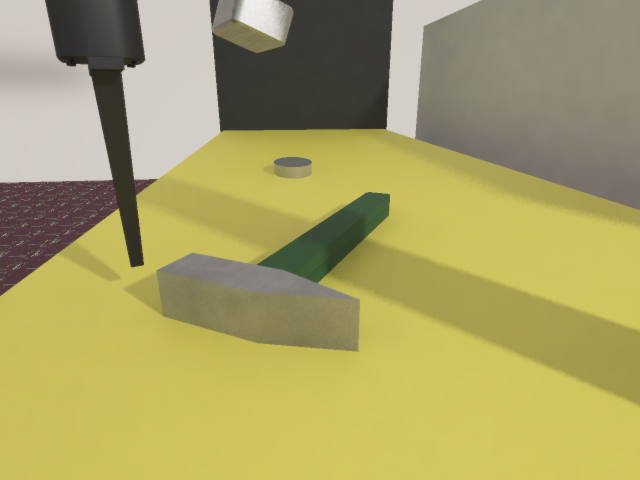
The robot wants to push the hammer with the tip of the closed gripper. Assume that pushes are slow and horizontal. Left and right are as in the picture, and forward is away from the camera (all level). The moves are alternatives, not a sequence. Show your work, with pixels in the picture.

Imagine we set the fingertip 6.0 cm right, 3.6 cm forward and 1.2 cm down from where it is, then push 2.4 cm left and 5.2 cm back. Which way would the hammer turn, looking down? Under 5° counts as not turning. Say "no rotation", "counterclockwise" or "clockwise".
Center of mass: (258, 288)
Path: (239, 260) to (185, 292)
Looking along the push, its line passes 4.2 cm right of the center of mass.
Pushing on the right turns it counterclockwise.
Answer: counterclockwise

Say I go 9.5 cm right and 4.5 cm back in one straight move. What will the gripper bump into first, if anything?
Path of the gripper's tip: (137, 264) to (273, 296)
Height above the table: 2.4 cm to 2.4 cm
After 2.7 cm, a finger hits the hammer at (173, 262).
Answer: The hammer

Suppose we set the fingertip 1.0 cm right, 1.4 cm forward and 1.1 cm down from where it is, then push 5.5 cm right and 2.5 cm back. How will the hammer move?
Center of mass: (258, 288)
Path: (162, 271) to (234, 287)
Looking along the push, its line passes 0.2 cm right of the center of mass.
That leaves almost no lever to turn it.
Answer: It slides along with almost no turn.

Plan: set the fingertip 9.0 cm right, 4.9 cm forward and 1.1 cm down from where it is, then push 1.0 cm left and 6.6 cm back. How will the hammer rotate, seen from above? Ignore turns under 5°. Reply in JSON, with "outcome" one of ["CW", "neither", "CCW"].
Center of mass: (258, 288)
Path: (280, 252) to (255, 291)
Looking along the push, its line passes 0.2 cm right of the center of mass.
The fingertip meets that side 74° from head-on, so it slides along it, and the force ends up left of the center of mass.
That turns it clockwise.
Answer: {"outcome": "CW"}

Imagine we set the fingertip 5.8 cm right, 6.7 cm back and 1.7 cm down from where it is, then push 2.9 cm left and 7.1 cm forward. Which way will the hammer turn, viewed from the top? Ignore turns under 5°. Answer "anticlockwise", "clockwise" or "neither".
Center of mass: (258, 288)
Path: (199, 346) to (186, 285)
Looking along the push, its line passes 4.1 cm left of the center of mass.
Pushing on the left turns it clockwise.
Answer: clockwise
